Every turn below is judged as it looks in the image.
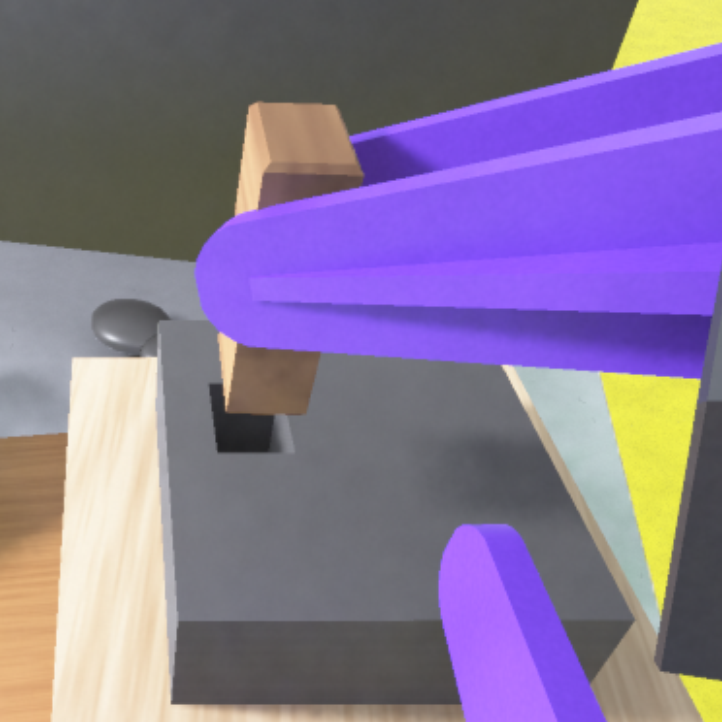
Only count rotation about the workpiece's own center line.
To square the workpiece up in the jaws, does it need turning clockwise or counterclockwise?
clockwise

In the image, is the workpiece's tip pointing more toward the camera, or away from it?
away
